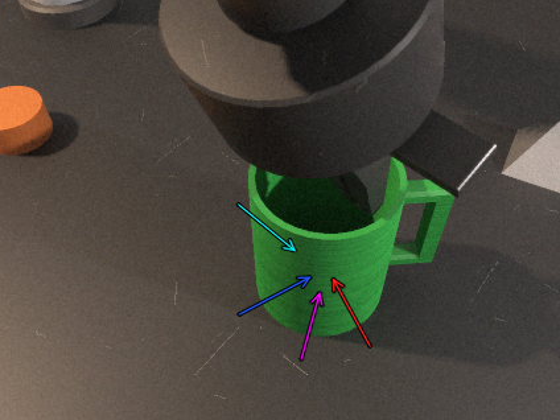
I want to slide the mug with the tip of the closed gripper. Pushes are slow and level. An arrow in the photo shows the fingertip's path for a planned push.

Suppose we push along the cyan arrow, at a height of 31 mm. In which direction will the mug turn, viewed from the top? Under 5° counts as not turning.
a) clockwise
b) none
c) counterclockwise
c

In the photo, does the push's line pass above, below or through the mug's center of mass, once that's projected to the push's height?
Below it

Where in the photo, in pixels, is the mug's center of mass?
(332, 240)

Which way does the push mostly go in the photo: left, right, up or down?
right
